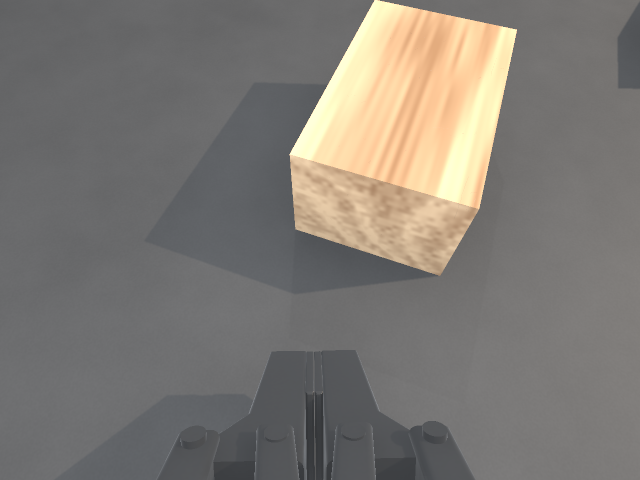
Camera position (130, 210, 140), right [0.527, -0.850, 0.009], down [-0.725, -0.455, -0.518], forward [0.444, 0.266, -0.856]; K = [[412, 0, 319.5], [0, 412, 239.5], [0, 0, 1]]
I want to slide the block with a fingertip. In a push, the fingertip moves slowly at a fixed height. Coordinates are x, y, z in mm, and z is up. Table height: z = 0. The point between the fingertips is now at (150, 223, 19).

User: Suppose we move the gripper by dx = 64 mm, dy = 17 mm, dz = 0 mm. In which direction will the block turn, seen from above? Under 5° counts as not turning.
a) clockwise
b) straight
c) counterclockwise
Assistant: b

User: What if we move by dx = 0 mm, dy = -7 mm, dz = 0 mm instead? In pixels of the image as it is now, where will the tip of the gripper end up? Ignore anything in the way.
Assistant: (335, 403)

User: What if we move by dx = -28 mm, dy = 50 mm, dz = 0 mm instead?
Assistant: (112, 378)

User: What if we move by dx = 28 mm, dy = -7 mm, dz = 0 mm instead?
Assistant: (382, 322)

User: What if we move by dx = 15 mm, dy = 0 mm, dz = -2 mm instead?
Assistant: (341, 346)

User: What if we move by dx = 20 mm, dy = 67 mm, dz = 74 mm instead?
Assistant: (74, 28)

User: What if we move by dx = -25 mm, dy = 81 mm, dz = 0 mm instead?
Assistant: (48, 317)
